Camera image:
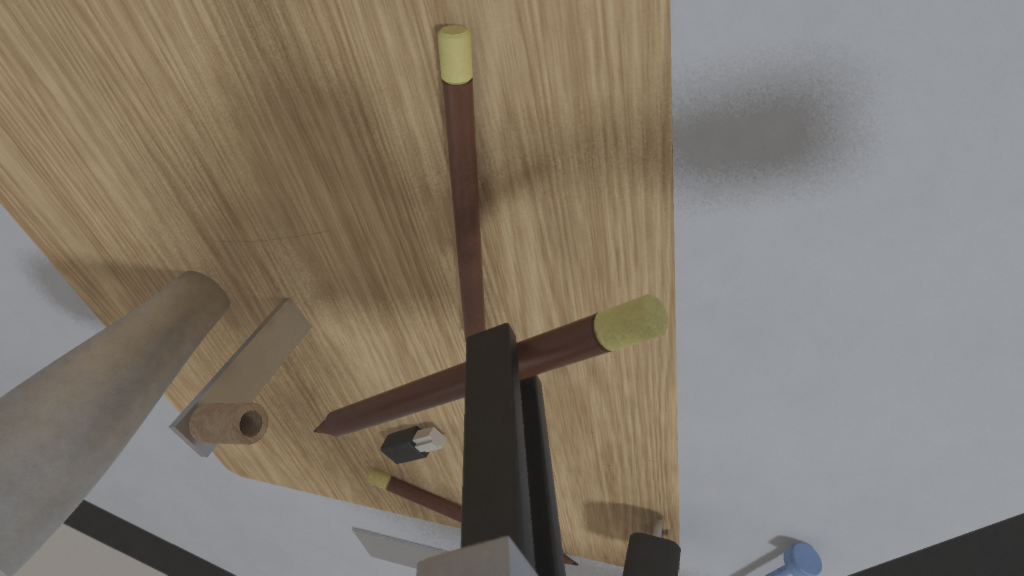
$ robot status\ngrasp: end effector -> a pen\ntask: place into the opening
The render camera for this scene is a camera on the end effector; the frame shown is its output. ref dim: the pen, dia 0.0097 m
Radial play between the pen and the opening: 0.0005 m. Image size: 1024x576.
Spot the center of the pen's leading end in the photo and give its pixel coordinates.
(314, 431)
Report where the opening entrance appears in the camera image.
(251, 423)
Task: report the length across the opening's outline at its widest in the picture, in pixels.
27 px
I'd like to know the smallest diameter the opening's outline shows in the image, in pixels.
22 px
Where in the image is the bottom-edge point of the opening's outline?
(250, 437)
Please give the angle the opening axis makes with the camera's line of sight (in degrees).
37°
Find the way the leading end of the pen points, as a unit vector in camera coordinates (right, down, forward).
[-0.72, 0.32, 0.62]
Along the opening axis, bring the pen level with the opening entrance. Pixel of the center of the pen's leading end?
(254, 429)
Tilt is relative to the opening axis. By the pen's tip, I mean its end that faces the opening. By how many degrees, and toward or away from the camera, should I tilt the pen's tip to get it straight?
14 degrees, toward the camera.
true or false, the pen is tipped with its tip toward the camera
false
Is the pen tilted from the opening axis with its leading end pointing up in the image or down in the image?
down
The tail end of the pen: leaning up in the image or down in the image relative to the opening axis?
up
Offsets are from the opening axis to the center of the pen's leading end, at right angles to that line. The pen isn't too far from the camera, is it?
Yes, it is.
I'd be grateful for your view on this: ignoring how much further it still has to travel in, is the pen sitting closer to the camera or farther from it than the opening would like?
farther
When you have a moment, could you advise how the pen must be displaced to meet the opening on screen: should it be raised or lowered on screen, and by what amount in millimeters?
Raised, 2.5 mm
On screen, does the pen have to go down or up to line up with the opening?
Up
